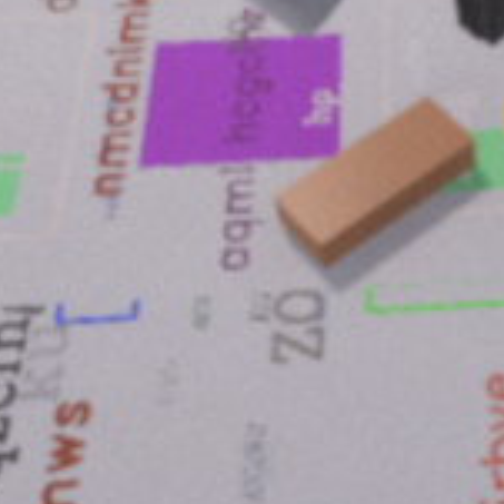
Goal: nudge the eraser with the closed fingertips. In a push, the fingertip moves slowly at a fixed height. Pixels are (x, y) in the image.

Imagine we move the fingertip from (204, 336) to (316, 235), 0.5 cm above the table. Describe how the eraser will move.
It slides along with almost no turn.
